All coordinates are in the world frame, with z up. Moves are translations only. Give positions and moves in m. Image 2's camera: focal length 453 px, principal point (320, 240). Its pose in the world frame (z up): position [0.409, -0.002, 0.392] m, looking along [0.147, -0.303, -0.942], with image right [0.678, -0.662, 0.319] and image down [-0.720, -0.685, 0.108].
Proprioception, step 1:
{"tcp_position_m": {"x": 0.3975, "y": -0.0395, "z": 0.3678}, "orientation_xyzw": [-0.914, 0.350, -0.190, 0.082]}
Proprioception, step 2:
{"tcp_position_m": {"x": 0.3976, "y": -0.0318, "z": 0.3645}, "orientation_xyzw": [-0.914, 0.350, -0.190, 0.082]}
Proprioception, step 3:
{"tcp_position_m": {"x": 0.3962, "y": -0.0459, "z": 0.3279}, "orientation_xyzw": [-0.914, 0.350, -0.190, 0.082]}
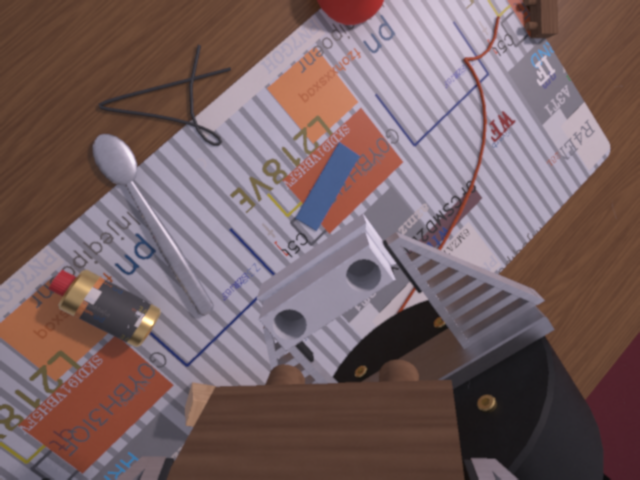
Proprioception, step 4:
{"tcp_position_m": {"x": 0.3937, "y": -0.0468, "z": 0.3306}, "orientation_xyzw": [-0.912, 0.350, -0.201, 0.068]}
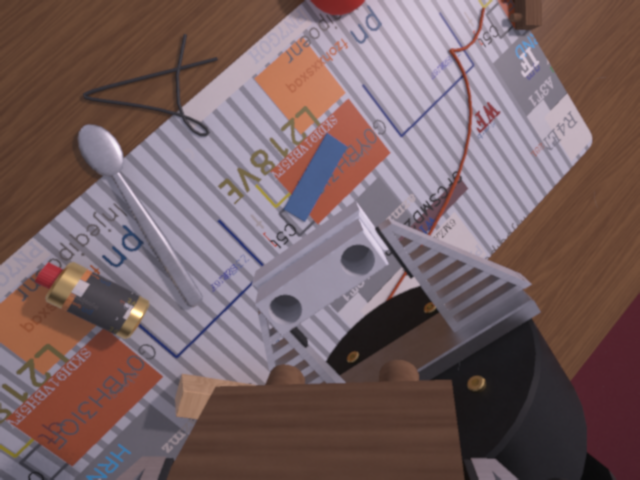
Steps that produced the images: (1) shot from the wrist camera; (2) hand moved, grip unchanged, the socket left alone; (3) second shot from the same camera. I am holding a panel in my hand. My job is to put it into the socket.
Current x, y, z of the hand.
{"x": 0.3937, "y": -0.0468, "z": 0.3306}
